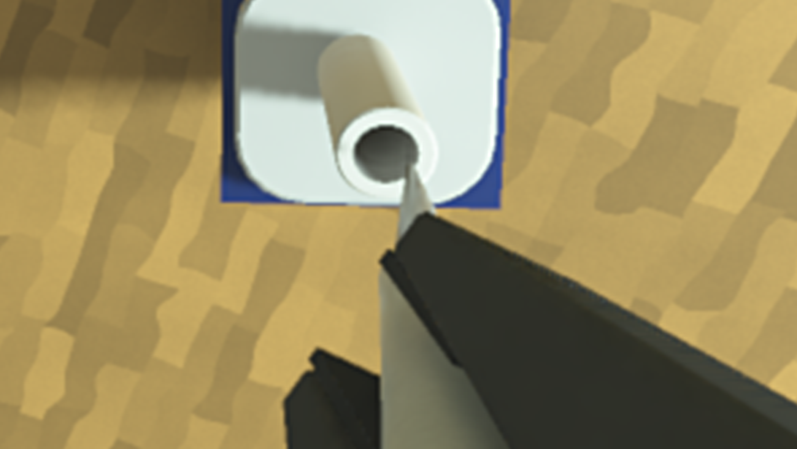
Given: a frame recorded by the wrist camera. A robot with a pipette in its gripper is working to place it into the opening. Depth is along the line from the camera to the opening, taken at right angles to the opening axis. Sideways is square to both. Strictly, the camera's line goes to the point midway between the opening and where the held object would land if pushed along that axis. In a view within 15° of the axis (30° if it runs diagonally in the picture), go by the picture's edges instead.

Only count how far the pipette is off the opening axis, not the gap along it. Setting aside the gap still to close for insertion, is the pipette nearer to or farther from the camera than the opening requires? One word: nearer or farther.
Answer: farther
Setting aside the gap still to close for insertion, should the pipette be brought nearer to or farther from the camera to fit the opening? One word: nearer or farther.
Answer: nearer
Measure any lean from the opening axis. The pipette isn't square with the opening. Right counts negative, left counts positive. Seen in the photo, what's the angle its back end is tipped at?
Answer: 2°
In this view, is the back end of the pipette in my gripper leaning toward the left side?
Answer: Yes
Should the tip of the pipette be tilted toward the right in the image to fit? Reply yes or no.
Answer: no
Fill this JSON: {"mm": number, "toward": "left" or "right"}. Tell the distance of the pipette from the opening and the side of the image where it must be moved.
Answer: {"mm": 2.3, "toward": "left"}
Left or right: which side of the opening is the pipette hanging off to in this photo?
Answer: right
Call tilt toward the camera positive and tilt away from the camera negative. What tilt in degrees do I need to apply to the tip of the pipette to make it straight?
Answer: +5°
